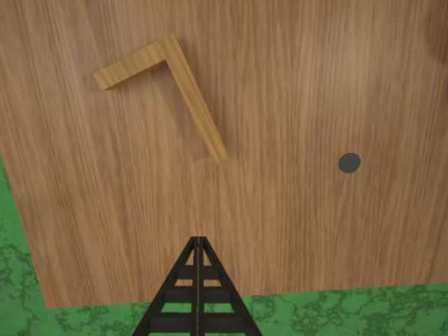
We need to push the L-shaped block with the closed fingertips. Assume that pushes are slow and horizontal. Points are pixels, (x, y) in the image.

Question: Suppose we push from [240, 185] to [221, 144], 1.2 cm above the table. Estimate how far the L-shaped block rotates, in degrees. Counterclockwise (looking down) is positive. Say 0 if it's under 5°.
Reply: 0
